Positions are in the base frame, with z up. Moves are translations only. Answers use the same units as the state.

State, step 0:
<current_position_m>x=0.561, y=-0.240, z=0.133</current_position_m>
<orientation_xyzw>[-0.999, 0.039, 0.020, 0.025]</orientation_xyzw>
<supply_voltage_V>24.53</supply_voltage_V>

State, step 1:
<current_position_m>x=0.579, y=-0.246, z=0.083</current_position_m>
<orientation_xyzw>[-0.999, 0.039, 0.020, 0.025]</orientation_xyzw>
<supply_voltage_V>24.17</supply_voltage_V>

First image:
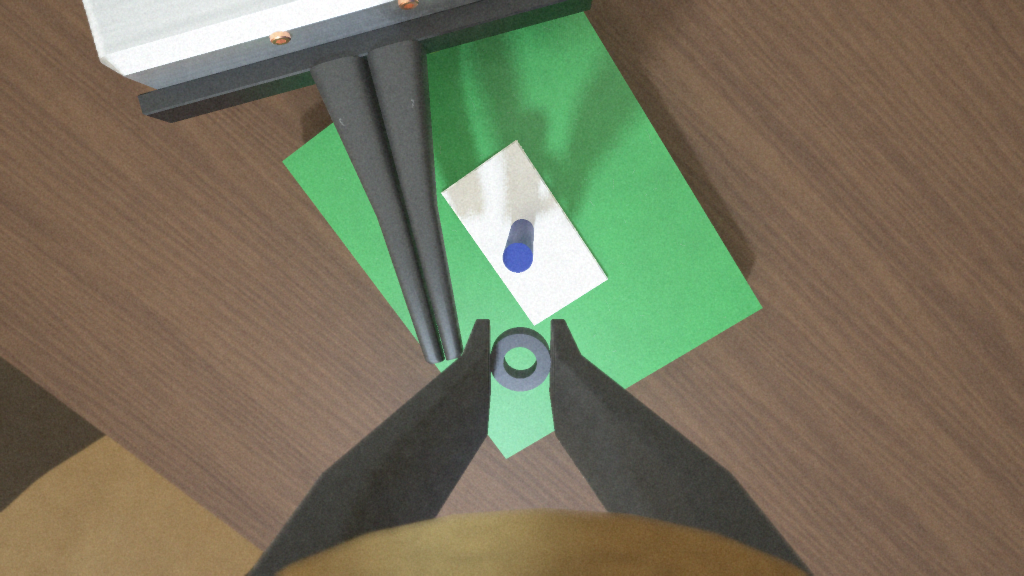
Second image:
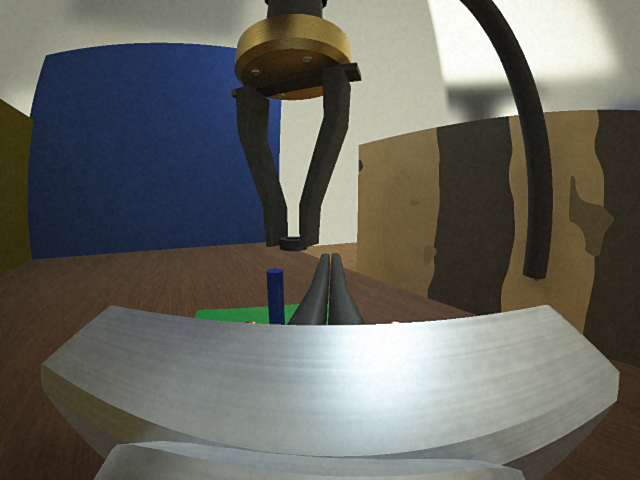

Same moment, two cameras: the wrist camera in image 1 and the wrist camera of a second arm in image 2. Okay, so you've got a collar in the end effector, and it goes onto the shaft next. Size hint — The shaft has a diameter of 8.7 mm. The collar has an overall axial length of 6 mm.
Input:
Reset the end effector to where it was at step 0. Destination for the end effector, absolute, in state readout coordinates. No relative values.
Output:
x=0.561, y=-0.240, z=0.133
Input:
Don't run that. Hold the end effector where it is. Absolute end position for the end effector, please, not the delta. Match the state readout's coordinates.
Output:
x=0.579, y=-0.246, z=0.083
